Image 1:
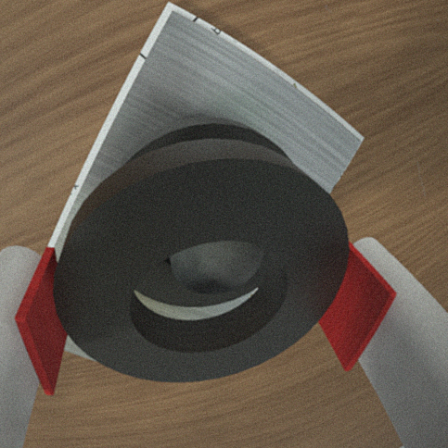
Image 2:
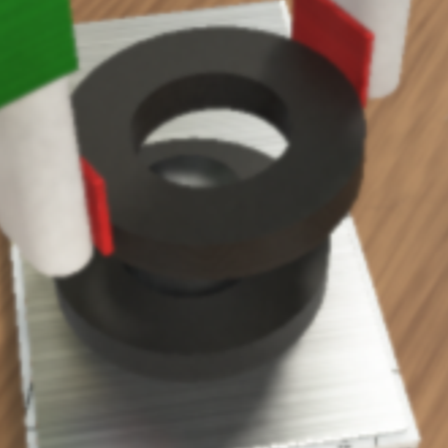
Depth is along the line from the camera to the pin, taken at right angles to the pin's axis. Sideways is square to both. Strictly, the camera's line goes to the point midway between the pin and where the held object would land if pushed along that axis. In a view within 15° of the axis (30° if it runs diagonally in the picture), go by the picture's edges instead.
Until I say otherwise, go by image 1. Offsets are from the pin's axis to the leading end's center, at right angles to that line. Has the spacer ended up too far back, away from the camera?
No
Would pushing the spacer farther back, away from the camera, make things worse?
No
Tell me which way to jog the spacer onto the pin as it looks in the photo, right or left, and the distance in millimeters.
Right, 4.4 millimeters
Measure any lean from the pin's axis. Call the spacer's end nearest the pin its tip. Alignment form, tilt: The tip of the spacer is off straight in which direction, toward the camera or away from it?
The tip is off straight by 3° toward the camera.
